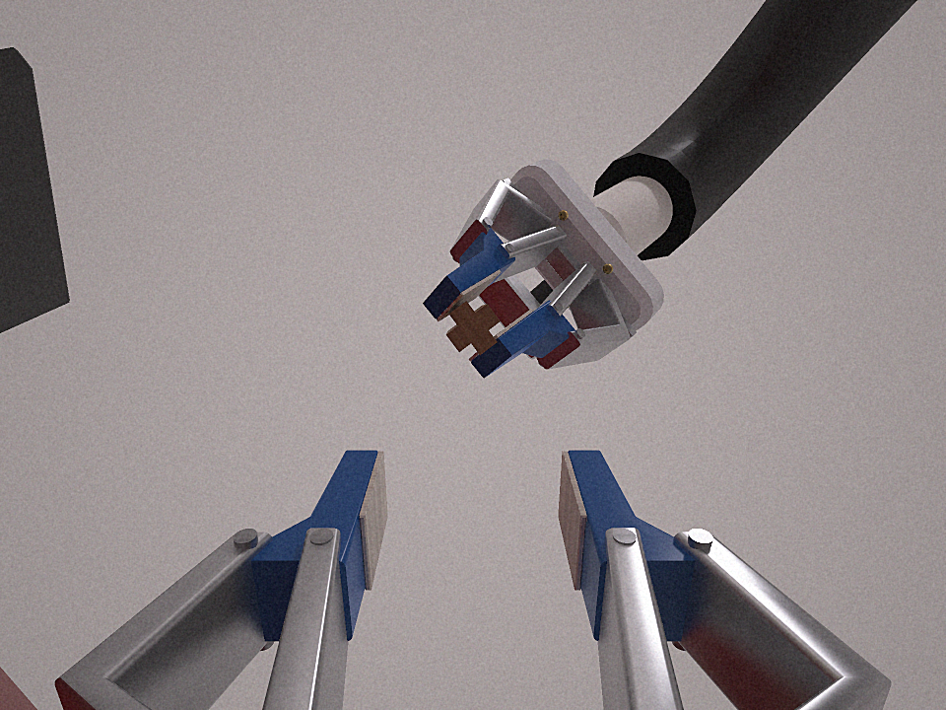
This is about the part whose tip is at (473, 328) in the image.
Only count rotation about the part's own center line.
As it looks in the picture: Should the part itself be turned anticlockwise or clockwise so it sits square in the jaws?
anticlockwise

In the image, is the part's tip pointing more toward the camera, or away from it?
toward
